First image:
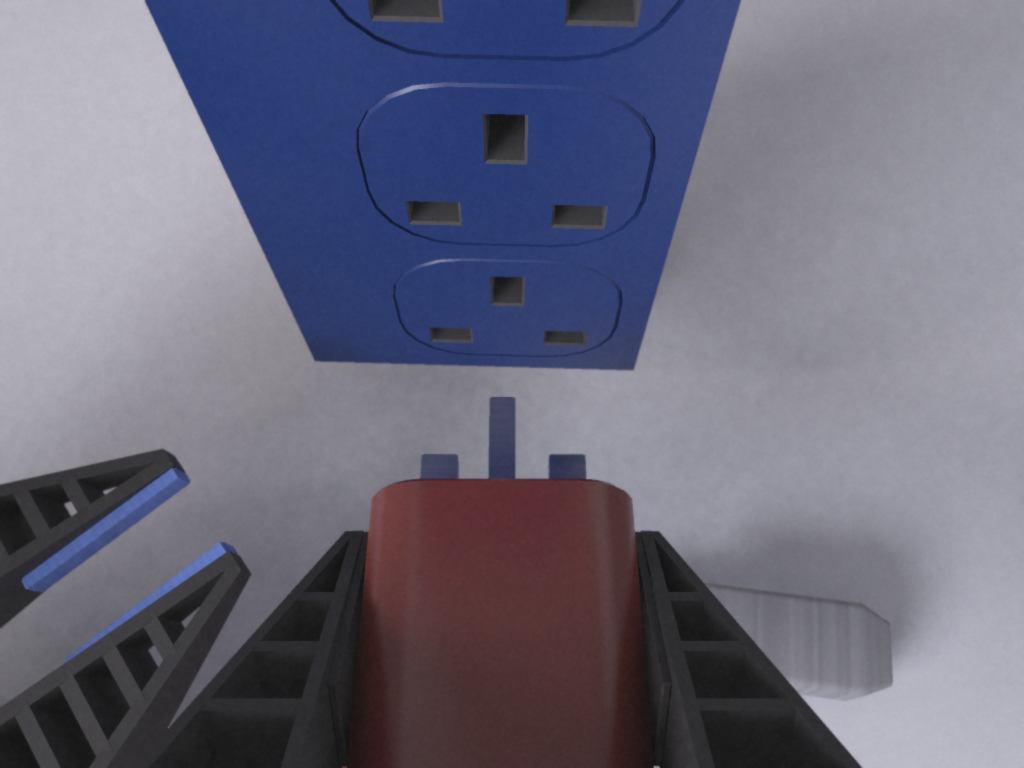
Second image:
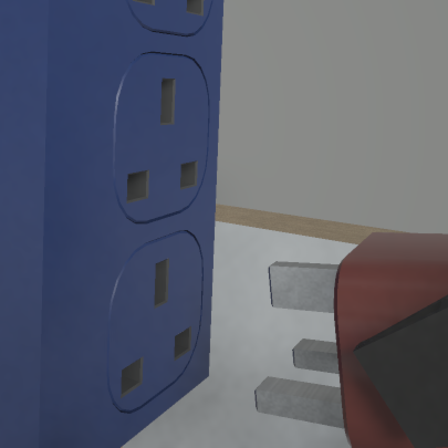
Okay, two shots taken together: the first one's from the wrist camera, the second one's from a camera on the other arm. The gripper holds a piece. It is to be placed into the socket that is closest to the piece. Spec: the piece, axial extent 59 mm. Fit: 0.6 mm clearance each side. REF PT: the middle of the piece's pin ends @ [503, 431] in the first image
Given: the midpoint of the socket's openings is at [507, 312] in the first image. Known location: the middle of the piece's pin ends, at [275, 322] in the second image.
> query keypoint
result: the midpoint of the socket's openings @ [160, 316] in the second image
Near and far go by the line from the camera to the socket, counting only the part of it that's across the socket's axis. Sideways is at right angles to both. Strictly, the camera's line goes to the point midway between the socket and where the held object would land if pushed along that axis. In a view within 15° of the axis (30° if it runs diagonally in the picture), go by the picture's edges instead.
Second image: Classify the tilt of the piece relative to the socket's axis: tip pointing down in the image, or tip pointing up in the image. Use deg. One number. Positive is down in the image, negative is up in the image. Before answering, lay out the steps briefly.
Tip at [275, 322]
10 mm back along its center line: [328, 328]
If it were straight, that would be at [328, 335]
The difference has a component of 7.6 px up in the image
At about 5.56 px/mm, that's 7.6 / 5.56 = 1.4 mm
Its rear end leans asin(1.4 / 10) = 8° that way, so its tip points down in the image
=> 8

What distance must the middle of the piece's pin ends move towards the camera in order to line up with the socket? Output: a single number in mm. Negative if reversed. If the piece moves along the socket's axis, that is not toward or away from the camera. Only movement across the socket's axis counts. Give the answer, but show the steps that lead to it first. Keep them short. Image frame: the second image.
The second image: tip at [275, 322], socket at [160, 316]
The first image: tip at [503, 431], socket at [507, 312]
Let g be the gap along the axis, d the offset away from the second image's camera, and s the offset downward in the second image
s ≈ -4.8 mm
In the second image it looks 21.7 mm out along the axis: 0.89 g + 0.46 d + 0.01 s = 21.7
In the first image it looks 0.0 mm across the axis (right is positive): 0.94 d - 0.35 s = 0.0
Solving: g = 25.4 mm, d = -1.8 mm
=> -1.8
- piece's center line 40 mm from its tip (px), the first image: [501, 679]
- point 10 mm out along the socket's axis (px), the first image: [505, 361]
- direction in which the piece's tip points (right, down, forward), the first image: [0.00, -0.85, 0.53]
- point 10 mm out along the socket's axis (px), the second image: [202, 328]
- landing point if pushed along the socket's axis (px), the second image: [161, 293]
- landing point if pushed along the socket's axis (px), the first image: [508, 298]

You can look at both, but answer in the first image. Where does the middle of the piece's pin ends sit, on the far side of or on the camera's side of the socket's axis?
camera's side

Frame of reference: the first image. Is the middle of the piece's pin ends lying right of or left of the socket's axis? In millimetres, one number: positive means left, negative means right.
0.0

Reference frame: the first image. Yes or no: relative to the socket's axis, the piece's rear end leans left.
no
